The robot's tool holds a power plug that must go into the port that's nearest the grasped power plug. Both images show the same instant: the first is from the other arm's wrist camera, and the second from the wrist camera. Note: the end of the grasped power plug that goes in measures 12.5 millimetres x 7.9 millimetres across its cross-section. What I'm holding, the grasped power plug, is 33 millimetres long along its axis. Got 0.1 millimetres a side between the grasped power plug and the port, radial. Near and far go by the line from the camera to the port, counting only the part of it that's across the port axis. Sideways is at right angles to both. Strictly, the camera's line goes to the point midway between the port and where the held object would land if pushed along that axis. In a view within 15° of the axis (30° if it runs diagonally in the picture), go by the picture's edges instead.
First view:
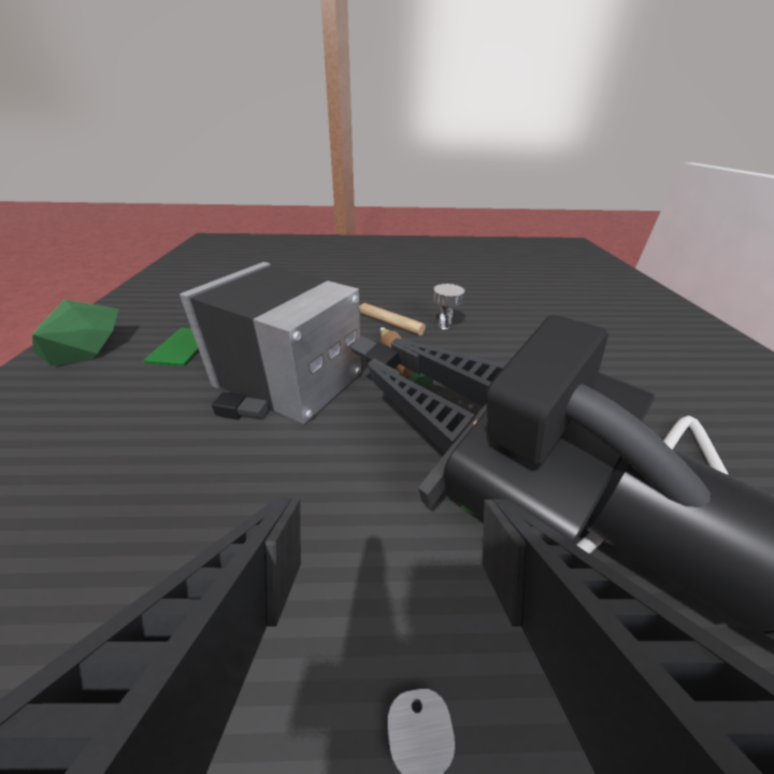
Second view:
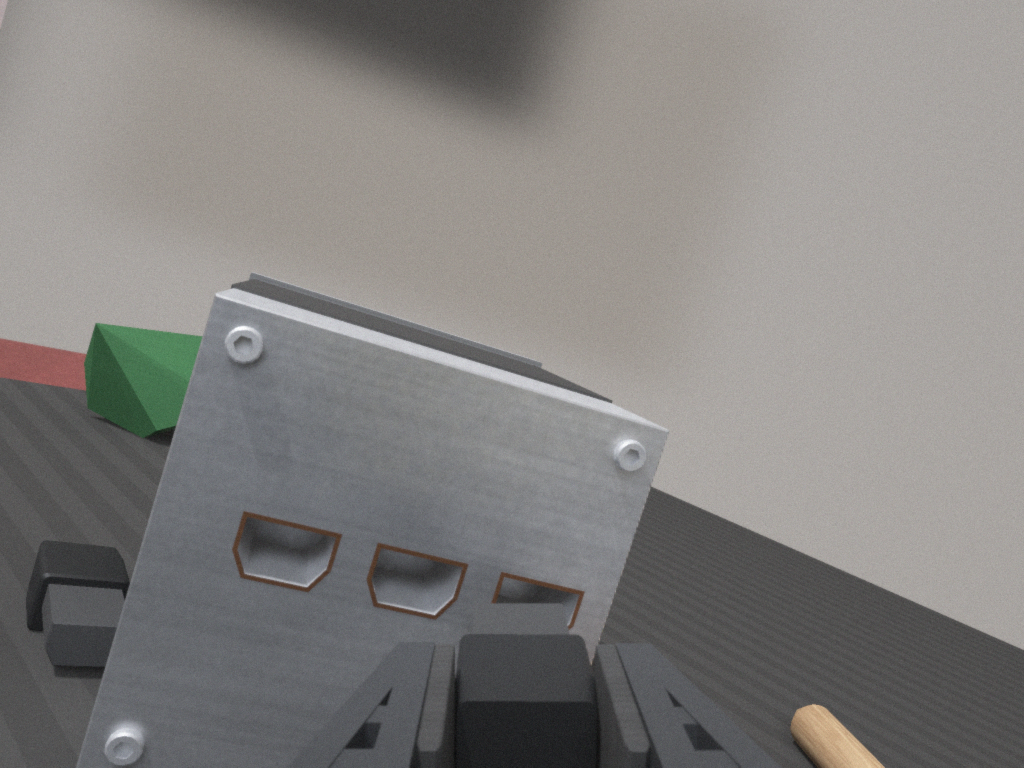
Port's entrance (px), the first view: [350, 338]
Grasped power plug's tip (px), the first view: [357, 345]
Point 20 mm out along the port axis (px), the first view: [374, 346]
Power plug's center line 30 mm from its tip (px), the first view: [388, 362]
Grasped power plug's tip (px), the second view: [518, 629]
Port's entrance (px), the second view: [534, 610]
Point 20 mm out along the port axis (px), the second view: [573, 671]
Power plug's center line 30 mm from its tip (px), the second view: [525, 735]
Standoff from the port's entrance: 9 mm
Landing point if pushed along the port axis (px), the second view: [504, 605]
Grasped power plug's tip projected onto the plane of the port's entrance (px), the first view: [346, 341]
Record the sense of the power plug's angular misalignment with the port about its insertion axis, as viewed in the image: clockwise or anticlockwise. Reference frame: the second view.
anticlockwise
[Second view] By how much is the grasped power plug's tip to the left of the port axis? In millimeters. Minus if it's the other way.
3
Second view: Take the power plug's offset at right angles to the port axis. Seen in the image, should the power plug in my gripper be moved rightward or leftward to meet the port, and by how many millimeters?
Rightward, 3 mm
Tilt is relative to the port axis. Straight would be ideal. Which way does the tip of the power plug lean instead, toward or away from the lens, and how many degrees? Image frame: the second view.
Away from the lens, 9.2°
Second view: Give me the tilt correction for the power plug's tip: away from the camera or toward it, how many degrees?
Toward the camera, 9.2°
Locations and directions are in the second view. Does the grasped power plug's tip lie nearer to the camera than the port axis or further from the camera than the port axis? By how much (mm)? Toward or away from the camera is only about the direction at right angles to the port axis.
Nearer, 3 mm
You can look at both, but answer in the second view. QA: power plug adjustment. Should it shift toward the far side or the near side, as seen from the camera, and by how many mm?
Far side, 3 mm
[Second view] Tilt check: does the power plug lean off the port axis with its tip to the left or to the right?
Right
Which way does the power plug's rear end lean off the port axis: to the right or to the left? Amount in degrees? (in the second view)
Left, 9.0°
